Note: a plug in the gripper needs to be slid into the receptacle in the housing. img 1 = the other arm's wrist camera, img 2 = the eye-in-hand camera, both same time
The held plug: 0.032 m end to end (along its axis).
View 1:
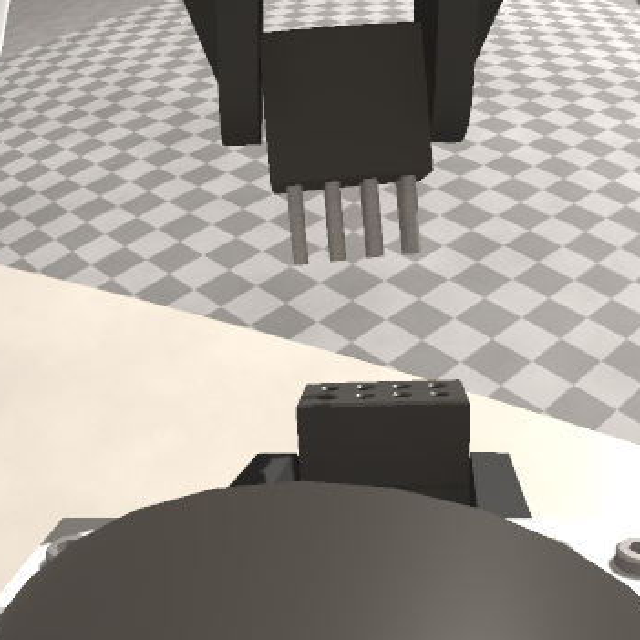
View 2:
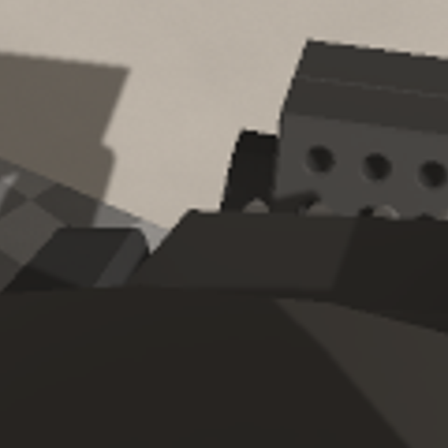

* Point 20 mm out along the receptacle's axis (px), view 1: (379, 247)
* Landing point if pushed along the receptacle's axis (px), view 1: (360, 388)
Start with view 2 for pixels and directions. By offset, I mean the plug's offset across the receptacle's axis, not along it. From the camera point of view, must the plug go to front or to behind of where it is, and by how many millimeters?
To behind, 2.2 mm
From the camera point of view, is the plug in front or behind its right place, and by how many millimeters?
In front, 2.2 mm
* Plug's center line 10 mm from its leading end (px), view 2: (335, 285)
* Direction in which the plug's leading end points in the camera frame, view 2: [0.07, -0.32, 0.94]
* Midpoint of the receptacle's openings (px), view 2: (399, 199)
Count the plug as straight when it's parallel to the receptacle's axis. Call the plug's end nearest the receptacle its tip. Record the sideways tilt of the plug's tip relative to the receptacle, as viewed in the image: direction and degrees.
Right, 4°
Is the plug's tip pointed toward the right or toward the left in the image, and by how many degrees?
Toward the right, 4°
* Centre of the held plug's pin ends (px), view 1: (356, 258)
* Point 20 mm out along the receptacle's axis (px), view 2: (388, 287)
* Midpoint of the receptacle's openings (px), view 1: (383, 391)
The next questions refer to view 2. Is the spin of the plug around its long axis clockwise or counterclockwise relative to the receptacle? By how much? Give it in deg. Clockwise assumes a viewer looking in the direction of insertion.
Counterclockwise, 7 deg
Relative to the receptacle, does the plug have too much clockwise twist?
No.
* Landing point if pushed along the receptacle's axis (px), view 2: (366, 170)
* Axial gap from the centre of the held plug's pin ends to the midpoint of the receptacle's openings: 18.4 mm
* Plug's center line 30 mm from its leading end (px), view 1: (338, 48)
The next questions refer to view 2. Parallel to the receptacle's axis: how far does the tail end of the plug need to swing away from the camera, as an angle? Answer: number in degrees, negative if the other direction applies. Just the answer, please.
5
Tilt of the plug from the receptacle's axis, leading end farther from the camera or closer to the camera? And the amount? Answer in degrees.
Farther, 5 deg
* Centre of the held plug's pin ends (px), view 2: (352, 247)
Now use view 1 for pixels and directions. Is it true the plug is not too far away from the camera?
No
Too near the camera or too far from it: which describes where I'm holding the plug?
Too far from it.
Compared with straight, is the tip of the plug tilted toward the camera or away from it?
The tip is tilted 5° toward the camera.
